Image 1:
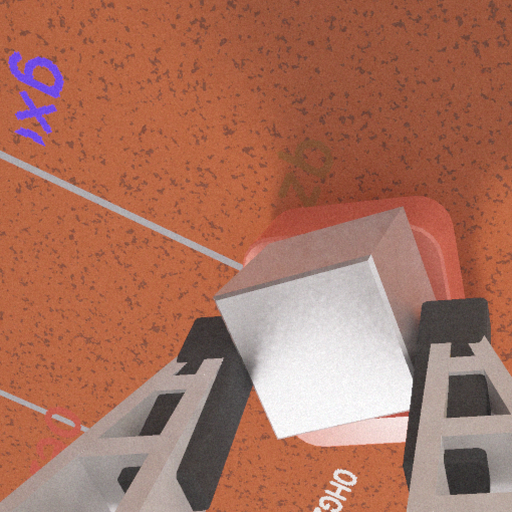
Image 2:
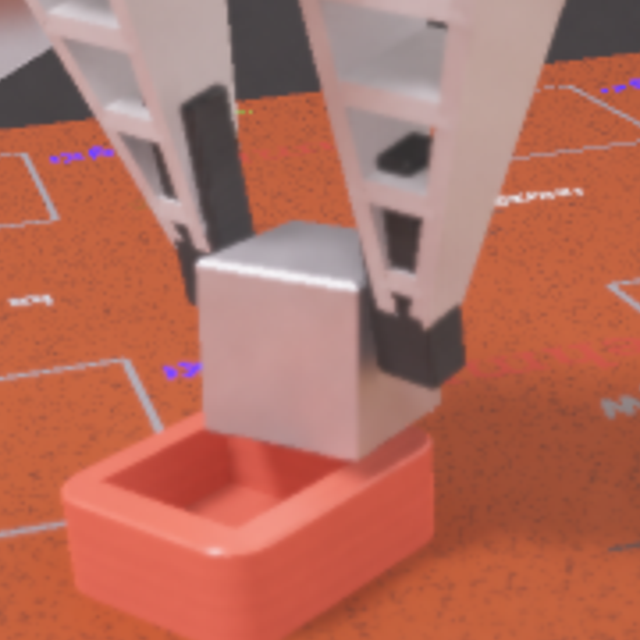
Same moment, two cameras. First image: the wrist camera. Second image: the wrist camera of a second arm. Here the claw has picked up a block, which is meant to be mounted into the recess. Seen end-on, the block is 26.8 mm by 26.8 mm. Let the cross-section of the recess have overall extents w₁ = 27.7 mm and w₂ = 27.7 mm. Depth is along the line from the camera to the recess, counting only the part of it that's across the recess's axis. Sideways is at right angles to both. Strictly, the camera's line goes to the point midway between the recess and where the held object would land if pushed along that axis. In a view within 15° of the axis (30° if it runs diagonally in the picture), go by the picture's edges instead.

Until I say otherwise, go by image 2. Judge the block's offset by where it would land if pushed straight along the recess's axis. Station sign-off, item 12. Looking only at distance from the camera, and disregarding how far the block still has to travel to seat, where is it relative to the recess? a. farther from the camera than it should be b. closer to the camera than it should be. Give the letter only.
a
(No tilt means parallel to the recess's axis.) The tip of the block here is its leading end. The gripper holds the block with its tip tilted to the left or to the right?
The tip is tilted to the left.
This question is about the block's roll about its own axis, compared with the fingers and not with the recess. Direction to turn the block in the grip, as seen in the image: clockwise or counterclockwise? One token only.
clockwise
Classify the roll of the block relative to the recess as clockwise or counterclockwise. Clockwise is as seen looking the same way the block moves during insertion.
Counterclockwise
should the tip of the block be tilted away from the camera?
yes
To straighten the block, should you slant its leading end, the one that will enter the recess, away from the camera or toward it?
away
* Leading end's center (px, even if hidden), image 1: (360,289)
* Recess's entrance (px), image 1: (361,362)
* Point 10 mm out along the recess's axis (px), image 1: (349,389)
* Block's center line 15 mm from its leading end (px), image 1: (339,323)
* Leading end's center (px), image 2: (324,418)
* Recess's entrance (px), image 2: (230,469)
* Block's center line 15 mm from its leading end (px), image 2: (323,325)
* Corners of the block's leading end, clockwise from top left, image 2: (210,431), (296,380), (435,407), (355,462)
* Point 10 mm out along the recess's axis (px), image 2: (224,408)
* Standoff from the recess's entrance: 2.8 mm
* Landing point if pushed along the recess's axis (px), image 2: (325,435)
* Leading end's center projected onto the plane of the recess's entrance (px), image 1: (364,283)
